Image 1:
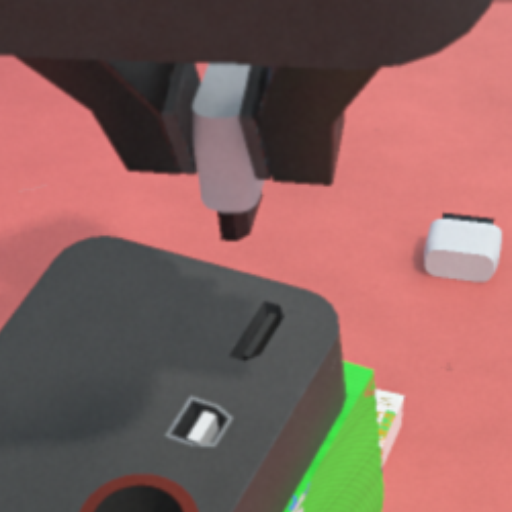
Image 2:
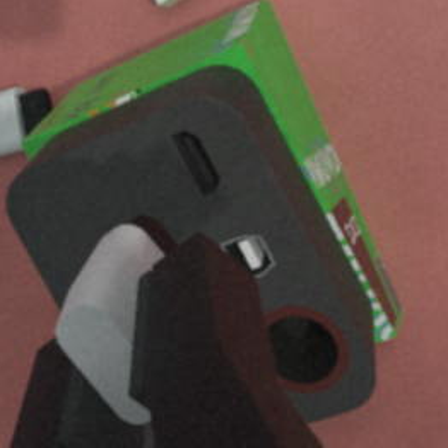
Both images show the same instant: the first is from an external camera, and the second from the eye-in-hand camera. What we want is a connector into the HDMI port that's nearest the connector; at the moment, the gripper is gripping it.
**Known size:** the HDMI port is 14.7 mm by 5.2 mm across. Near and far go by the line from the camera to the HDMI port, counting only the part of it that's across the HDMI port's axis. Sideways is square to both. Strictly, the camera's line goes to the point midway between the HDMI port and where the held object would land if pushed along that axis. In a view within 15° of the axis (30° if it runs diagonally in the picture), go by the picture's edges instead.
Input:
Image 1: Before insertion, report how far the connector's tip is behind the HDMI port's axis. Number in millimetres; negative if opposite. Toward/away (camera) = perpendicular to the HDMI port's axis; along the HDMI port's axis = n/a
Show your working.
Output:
Image 1: tip at (243, 214), HDMI port at (259, 331)
Image 2: tip at (165, 247), HDMI port at (198, 161)
Let g be the gap along the axis, d the offset away from image 1's camera, and s the offset to the right in image 1
s ≈ 0.5 mm
In image 1 it looks 20.0 mm out along the axis: 0.67 g + 0.75 d = 20.0
In image 2 it looks 0.7 mm across the axis (right is positive): -0.99 d + 0.14 s = 0.7
Solving: g = 30.6 mm, d = -0.6 mm
So: -0.6
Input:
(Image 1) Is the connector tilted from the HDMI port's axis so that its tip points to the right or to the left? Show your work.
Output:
Tip at (243, 214)
20 mm back along its center line: (233, 123)
If it were straight, that would be at (229, 126)
The difference has a component of 4.1 px to the right
At about 6.37 px/mm, that's 4.1 / 6.37 = 0.6 mm
Its tail end leans asin(0.6 / 20) = 2° that way, so its tip points to the left
So: Left
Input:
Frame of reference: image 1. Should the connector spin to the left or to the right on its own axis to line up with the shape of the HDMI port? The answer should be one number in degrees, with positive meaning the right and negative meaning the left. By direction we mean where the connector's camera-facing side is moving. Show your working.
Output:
Across its tip, its midline runs from (230, 213) to (256, 215)
Matched to the HDMI port, that would run from (231, 211) to (255, 218)
So it's rolled about 14° to the right
So: -14
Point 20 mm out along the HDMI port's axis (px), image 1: (247, 256)
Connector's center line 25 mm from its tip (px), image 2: (119, 347)
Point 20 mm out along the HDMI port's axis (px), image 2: (176, 212)
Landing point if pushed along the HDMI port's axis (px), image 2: (201, 161)
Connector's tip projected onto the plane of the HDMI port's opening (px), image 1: (262, 333)
